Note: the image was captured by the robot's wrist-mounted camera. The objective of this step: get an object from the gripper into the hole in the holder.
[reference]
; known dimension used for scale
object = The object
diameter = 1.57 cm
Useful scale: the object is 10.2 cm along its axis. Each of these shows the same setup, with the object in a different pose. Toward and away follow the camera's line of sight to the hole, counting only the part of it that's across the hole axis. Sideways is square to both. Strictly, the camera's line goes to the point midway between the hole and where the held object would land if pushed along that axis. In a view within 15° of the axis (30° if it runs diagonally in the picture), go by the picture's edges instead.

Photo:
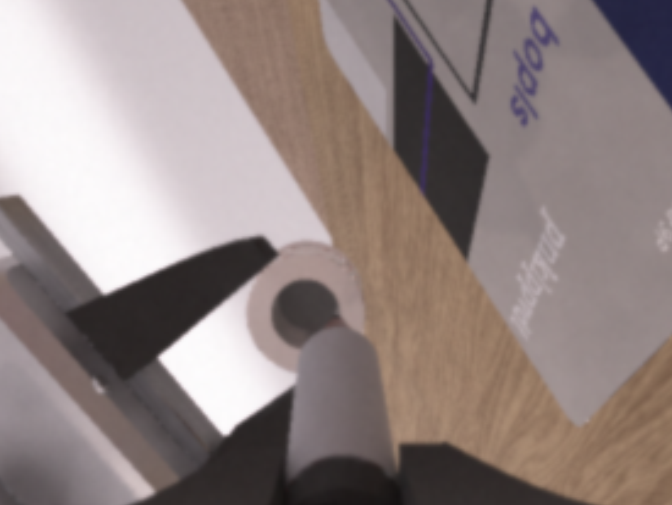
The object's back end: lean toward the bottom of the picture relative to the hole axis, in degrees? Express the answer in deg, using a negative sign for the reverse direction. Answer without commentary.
8.7
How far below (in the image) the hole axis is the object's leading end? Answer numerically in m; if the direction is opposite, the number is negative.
0.000
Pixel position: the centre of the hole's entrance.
(305, 314)
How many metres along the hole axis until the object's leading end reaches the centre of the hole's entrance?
Hard to tell from nearly end-on: roughly 0.000 to 0.006 m. A side view would help.

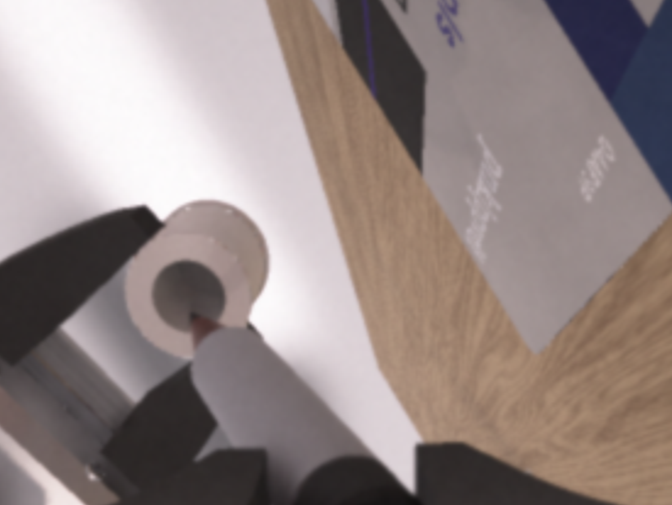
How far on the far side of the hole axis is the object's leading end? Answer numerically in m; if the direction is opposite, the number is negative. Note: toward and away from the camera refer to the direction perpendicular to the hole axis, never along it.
0.003
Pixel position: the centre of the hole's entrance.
(188, 297)
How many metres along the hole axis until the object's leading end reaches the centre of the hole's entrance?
0.001 m

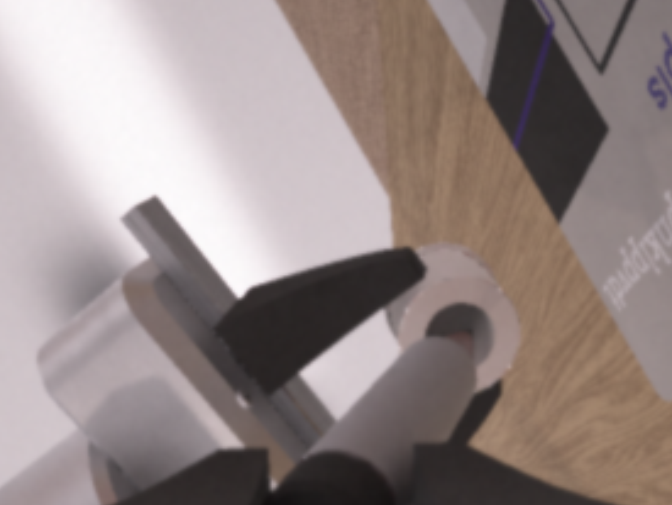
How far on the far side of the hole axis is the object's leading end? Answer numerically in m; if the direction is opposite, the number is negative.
-0.001
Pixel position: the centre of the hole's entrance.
(459, 338)
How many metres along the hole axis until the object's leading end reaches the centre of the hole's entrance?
0.002 m
